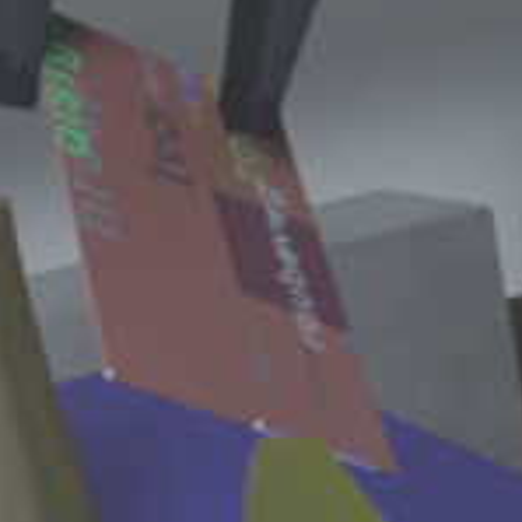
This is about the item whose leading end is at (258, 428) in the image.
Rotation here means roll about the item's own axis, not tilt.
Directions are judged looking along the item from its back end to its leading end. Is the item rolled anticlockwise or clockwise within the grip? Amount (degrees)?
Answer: Anticlockwise, 17 degrees
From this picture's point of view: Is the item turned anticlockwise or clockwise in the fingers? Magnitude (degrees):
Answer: Clockwise, 17 degrees
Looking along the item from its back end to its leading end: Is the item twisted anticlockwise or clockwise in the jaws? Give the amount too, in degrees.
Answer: Anticlockwise, 17 degrees
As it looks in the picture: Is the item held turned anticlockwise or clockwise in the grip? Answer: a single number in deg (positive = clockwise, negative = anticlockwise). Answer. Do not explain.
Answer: 17
